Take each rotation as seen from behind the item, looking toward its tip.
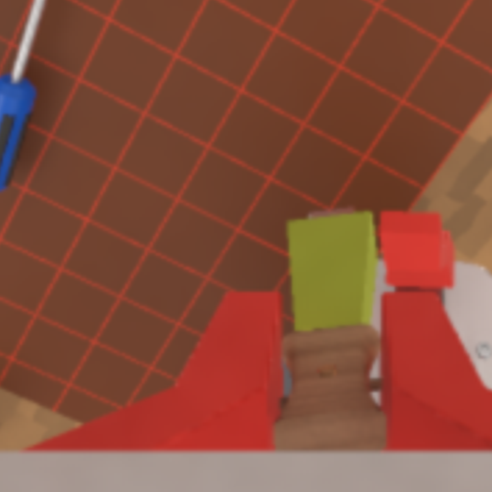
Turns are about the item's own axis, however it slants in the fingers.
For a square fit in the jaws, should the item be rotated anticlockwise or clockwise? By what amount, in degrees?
Clockwise, 7°
